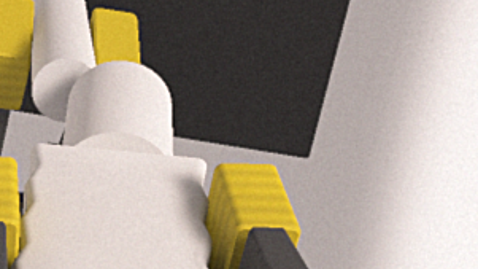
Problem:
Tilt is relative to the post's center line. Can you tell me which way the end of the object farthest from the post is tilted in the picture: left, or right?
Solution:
Left
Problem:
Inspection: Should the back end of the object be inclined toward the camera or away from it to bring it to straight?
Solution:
The back end should be inclined 7° toward the camera.
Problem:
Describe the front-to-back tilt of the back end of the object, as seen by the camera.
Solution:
Leaning away from the camera
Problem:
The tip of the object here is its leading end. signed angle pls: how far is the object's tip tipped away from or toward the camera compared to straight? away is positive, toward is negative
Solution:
-7°
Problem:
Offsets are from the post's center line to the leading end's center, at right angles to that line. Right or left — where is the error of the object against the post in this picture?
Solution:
Right
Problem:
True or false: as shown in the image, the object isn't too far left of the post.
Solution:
True
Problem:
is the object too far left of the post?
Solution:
no
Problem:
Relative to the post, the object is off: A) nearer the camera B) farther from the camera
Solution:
B
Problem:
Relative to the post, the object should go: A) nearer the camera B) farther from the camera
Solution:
A
